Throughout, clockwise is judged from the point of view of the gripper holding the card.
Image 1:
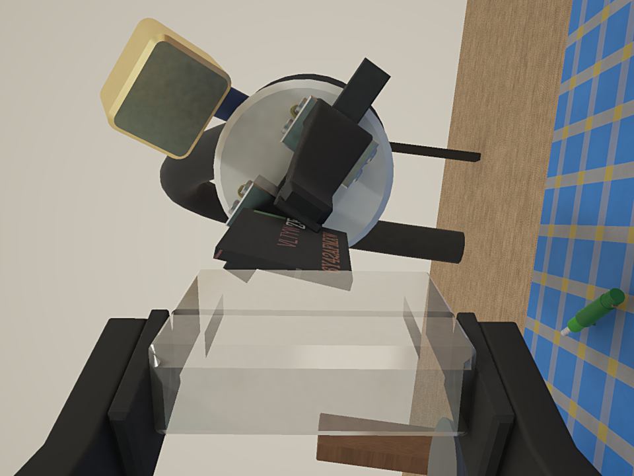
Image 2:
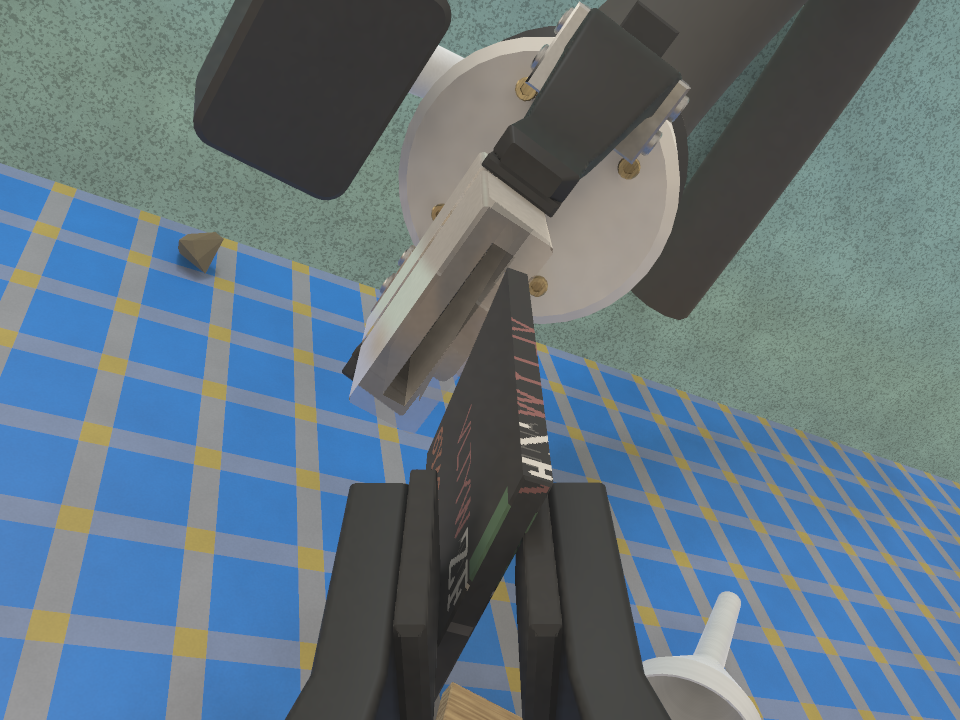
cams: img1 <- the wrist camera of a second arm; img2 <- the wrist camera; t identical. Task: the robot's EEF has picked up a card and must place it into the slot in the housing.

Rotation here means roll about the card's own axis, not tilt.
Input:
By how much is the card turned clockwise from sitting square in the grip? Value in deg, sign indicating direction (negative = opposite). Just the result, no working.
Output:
21
